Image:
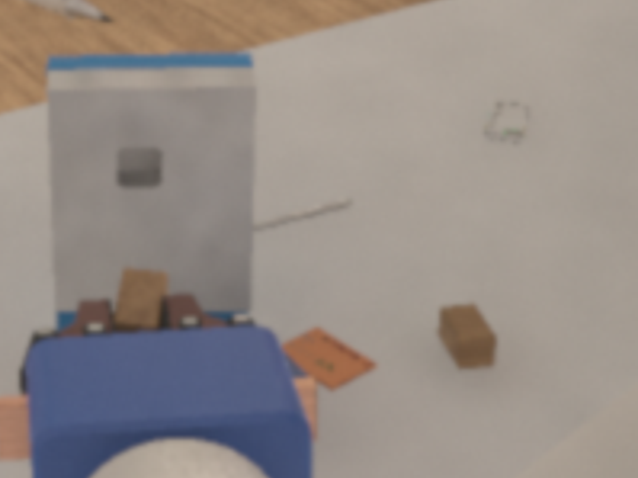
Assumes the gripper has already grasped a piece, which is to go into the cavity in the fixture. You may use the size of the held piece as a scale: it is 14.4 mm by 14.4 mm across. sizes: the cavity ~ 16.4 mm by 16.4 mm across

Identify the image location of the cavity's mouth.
[139, 167]
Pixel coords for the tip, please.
[146, 283]
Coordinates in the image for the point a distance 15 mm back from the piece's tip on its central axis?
[139, 319]
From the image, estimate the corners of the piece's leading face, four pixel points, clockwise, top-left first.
[124, 267], [165, 271], [167, 298], [127, 294]
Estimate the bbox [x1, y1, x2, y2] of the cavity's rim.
[116, 147, 161, 187]
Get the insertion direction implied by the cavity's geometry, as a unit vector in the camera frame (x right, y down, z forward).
[0.07, -0.42, 0.91]
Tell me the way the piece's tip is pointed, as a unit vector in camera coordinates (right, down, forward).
[0.23, -0.67, 0.71]
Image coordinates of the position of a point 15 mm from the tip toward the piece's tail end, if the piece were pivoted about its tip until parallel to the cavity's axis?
[147, 309]
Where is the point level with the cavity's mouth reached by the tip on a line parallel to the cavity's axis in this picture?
[139, 155]
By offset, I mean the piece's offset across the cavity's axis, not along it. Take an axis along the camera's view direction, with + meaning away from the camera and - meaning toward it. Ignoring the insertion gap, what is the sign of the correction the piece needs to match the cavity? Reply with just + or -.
+
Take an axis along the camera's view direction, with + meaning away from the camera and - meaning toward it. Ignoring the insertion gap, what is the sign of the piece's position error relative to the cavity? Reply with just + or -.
-
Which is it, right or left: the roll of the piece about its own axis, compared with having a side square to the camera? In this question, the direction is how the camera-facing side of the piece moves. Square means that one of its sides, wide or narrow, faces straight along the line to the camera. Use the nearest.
Left
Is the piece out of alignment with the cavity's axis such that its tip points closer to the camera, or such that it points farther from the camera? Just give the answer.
Closer
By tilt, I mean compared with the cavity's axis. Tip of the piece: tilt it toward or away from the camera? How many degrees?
Away, 18°
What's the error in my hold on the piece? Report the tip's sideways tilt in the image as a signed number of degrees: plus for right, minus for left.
11°
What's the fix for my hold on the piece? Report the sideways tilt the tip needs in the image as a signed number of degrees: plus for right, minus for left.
-11°
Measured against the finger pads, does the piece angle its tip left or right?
Right
